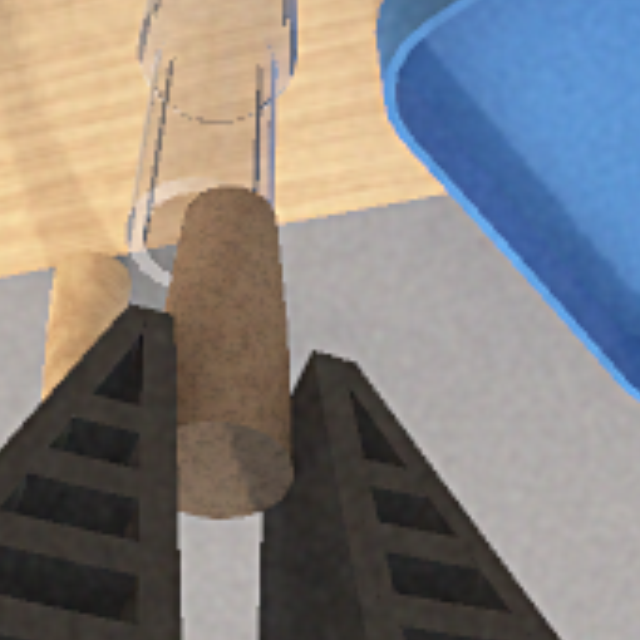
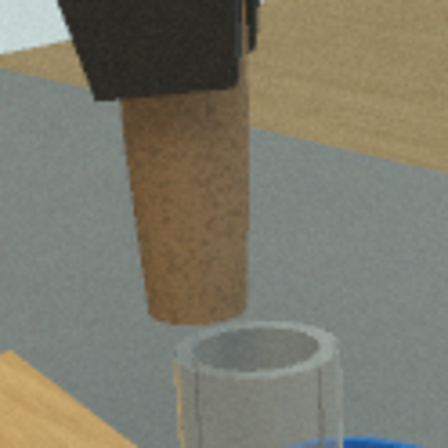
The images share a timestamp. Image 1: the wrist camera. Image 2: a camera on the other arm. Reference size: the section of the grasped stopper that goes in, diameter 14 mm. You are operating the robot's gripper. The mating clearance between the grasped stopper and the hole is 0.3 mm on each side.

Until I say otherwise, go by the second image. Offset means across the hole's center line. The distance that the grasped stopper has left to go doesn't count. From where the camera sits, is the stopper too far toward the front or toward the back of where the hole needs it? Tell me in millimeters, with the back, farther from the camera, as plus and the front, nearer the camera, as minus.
+2.8 mm
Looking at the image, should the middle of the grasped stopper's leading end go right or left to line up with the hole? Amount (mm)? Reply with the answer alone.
Right, 6.5 mm
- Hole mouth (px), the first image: (200, 238)
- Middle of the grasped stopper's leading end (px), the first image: (230, 223)
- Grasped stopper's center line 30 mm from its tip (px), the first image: (220, 403)
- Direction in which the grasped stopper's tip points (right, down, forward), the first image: [-0.02, -0.64, 0.77]
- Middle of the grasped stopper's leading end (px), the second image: (197, 309)
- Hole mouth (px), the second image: (256, 348)
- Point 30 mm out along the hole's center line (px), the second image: (242, 90)
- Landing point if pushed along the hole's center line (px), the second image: (199, 343)
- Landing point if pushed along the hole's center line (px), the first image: (231, 202)
